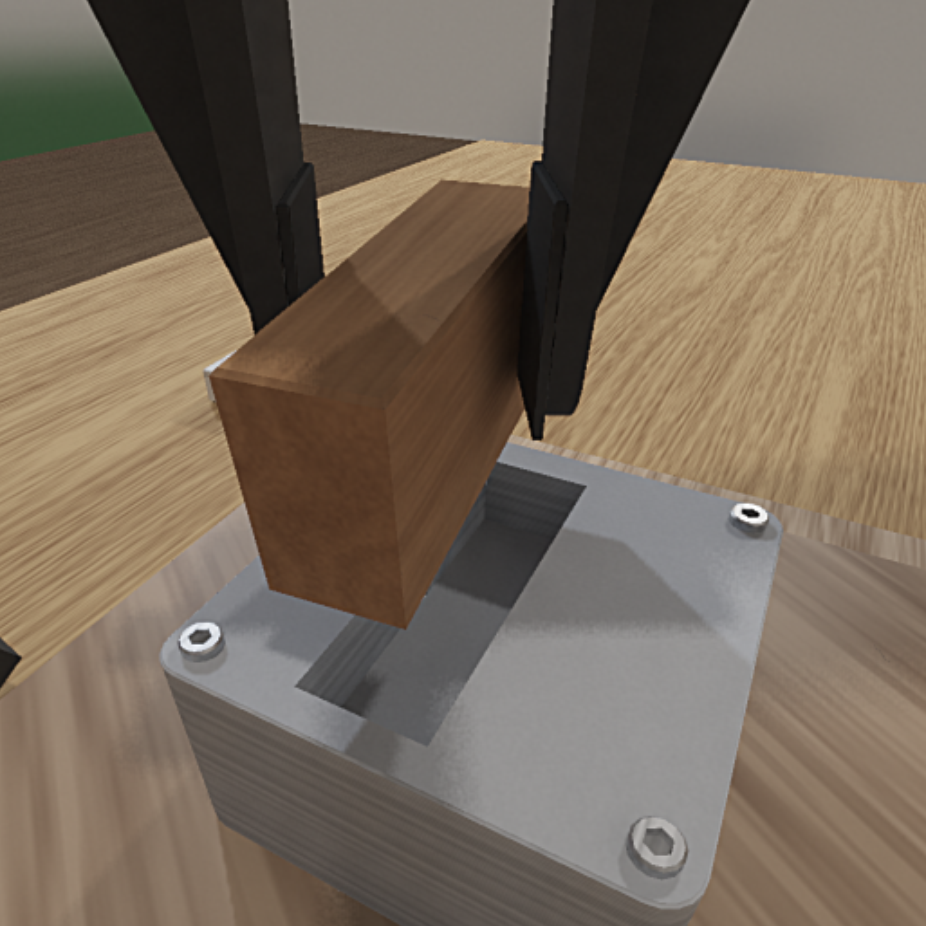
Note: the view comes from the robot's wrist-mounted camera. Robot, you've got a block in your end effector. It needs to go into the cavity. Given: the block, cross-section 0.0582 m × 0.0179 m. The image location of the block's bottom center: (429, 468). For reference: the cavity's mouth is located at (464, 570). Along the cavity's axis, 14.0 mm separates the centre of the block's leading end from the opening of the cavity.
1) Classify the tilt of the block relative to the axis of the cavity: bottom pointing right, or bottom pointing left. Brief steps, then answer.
Bottom at (429, 468)
30 mm back along its center line: (419, 262)
If it were straight, that would be at (427, 255)
The difference has a component of 7.4 px left
At about 8.53 px/mm, that's 7.4 / 8.53 = 0.9 mm
Its top leans asin(0.9 / 30) = 2° that way, so its bottom points right
=> Right

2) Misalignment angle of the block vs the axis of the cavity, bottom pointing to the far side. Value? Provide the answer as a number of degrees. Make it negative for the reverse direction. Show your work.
If it were straight, the block would be seen about 57° from end-on
It's seen about 52° from end-on
Its top leans 57 - 52 = 5° to the near side, so its bottom points to the far side
=> 5

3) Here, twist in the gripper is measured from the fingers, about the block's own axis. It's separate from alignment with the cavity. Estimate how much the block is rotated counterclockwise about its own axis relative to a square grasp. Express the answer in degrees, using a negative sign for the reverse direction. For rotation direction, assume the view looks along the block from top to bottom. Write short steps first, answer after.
Across its bottom, its midline runs from (377, 456) to (483, 480)
Square in the fingers, that would run from (371, 470) to (486, 466)
So it's rolled about 22° clockwise
=> -22

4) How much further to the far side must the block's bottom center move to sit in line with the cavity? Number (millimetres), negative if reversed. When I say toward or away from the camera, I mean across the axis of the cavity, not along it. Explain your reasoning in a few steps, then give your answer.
Bottom at (429, 468), cavity at (464, 570)
Gap along the axis ≈ 14.0 mm
Pushed straight in, it lands at (429, 542)
Its miss has a component of 26.8 px to the far side
Scale that way ≈ 4.24 px/mm
Offset = 26.8 / 4.24 = 6.3 mm
=> -6.3

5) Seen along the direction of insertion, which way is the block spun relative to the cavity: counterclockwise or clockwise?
It's spun counterclockwise.

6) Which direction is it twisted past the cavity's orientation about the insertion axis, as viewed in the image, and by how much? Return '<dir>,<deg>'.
counterclockwise,6

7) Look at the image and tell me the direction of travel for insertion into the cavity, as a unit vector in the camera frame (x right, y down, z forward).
[0.01, 0.79, 0.62]

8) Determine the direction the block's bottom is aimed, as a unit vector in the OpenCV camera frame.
[0.04, 0.74, 0.67]

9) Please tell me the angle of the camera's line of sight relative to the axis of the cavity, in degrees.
48°
